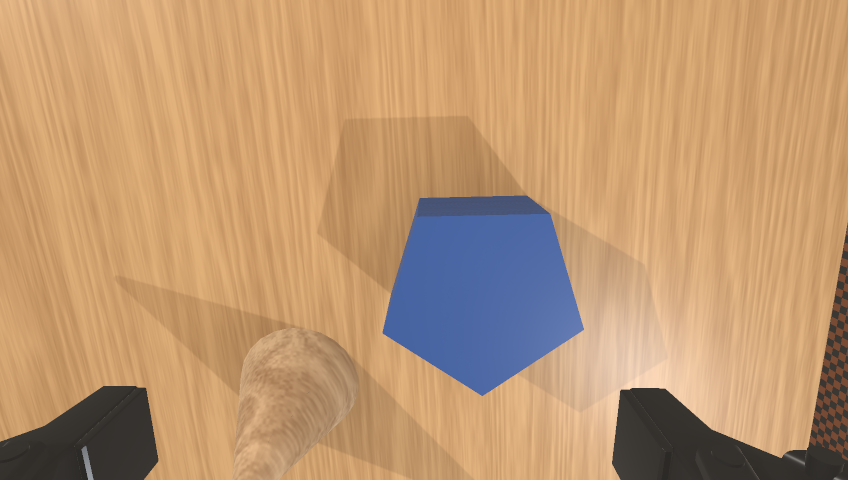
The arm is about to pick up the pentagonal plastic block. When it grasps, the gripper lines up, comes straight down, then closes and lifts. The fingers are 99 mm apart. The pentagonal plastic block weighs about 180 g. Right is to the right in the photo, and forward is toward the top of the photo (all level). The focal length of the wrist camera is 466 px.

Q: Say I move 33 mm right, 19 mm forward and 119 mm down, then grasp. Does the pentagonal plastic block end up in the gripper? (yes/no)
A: yes

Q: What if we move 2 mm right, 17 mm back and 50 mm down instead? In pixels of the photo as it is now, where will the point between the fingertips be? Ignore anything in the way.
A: (403, 374)

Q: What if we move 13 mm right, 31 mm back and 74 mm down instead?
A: (436, 374)

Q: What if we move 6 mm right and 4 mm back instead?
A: (412, 440)

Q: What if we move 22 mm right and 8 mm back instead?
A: (483, 459)

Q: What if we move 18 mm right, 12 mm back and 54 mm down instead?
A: (454, 355)

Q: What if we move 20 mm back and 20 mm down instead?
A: (391, 444)
